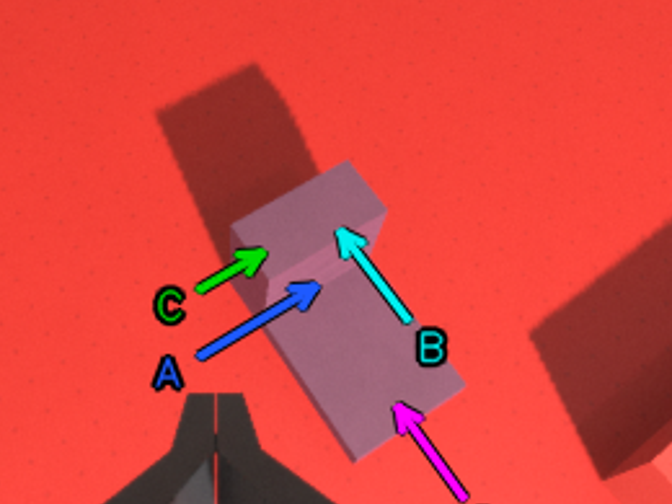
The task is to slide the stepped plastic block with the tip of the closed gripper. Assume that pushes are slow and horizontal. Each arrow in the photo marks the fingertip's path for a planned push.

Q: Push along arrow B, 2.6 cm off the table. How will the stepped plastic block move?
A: It slides, and turns counterclockwise by about 20° (seen from above).
